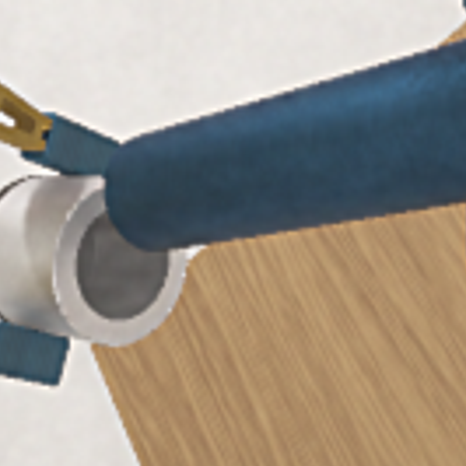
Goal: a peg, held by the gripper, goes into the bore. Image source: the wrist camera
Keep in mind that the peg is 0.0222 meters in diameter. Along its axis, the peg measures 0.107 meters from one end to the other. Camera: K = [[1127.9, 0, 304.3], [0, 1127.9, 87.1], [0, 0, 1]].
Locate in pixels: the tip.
(154, 192)
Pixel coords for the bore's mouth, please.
(124, 262)
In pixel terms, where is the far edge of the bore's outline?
(169, 265)
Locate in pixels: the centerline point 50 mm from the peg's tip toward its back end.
(343, 149)
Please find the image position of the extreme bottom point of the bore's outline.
(117, 320)
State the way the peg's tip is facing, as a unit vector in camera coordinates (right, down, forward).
[-0.68, 0.20, 0.71]
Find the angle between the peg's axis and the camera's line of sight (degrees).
36.3 degrees
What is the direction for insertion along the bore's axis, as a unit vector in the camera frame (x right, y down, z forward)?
[-0.72, 0.03, 0.70]
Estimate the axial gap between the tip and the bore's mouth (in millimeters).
12.1 mm
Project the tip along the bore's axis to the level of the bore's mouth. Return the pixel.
(115, 190)
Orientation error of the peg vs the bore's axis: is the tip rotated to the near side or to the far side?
far side
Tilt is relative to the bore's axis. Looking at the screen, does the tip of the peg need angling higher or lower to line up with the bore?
Higher
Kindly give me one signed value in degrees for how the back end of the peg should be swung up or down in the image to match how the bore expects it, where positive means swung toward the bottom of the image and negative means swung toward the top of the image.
+9.4°
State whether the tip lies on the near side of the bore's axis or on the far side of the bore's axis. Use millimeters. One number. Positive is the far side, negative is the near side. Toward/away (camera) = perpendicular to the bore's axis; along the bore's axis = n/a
-4.2
